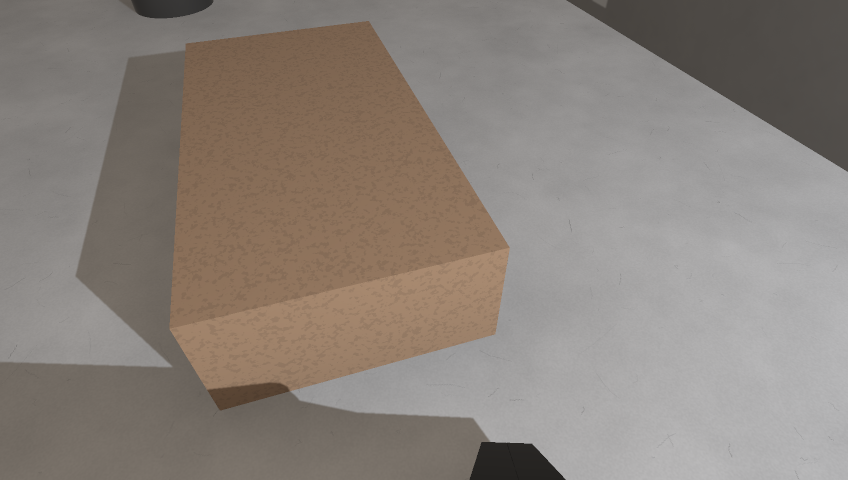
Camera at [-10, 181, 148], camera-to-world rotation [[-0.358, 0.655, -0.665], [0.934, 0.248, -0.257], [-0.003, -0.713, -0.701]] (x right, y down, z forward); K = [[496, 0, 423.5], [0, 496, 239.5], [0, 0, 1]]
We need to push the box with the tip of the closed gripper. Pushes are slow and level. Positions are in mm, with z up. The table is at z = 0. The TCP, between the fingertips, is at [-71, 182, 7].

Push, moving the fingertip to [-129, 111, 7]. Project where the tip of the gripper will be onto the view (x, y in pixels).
[365, 254]

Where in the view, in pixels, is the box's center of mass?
[314, 164]

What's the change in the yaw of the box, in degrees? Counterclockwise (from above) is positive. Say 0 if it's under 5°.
0
